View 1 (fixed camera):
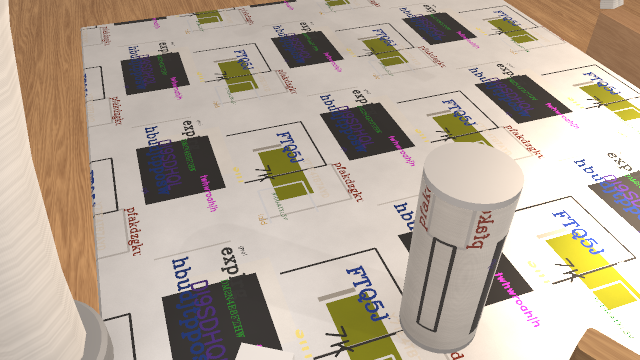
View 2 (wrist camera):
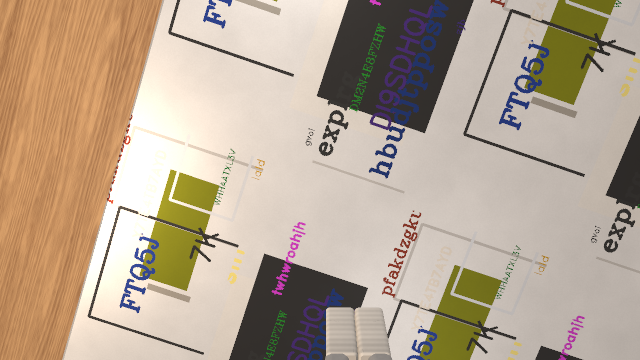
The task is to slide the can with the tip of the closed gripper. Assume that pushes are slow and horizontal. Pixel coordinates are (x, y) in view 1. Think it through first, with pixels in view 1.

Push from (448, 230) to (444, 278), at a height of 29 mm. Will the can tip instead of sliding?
Center of mass: (453, 254)
The push is 29 mm up, and the edge of the base is 26 mm past the center of mass.
Tipping takes table friction over about 0.9, and most tables have less.
Answer: No
